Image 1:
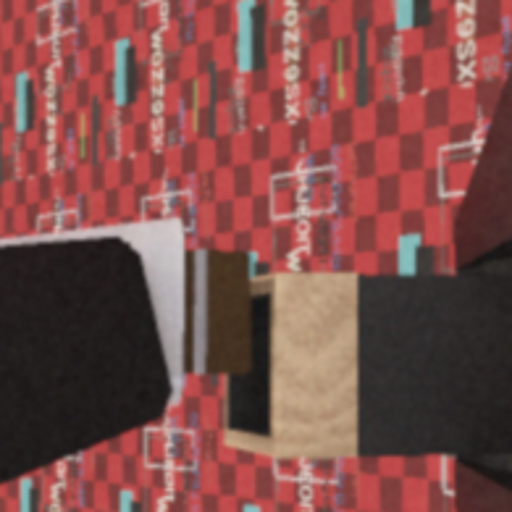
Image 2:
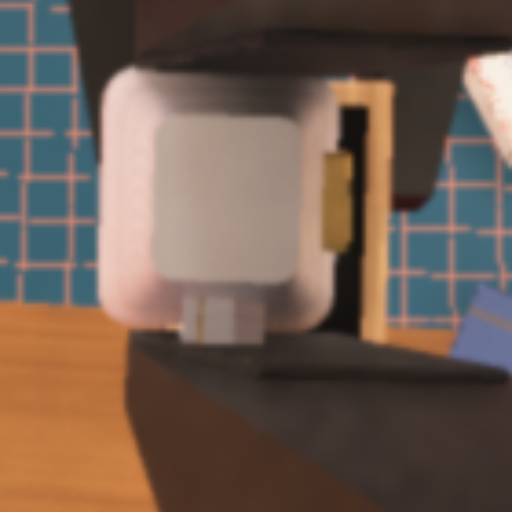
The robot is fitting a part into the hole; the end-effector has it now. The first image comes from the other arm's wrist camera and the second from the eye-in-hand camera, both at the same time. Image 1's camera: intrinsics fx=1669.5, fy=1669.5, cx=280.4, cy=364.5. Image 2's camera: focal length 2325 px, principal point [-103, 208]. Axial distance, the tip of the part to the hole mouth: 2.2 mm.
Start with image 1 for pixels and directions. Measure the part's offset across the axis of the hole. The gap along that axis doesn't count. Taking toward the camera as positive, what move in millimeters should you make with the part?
-2 mm

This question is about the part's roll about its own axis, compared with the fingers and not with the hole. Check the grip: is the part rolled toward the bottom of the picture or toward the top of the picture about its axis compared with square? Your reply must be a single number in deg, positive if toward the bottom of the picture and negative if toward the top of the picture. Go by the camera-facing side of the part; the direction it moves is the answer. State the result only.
0

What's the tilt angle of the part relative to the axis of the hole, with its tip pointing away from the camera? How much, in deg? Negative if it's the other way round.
0
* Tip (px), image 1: [231, 314]
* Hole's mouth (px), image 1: [248, 364]
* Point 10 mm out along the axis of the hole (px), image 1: [150, 364]
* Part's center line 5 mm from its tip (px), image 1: [182, 314]
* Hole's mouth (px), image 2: [277, 224]
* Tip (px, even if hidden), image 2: [215, 198]
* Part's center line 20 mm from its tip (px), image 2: [220, 198]
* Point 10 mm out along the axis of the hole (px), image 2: [284, 226]
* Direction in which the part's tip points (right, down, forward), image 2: [0.12, 0.00, 0.99]
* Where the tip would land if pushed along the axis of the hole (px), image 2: [214, 198]
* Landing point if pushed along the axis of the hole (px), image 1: [253, 314]
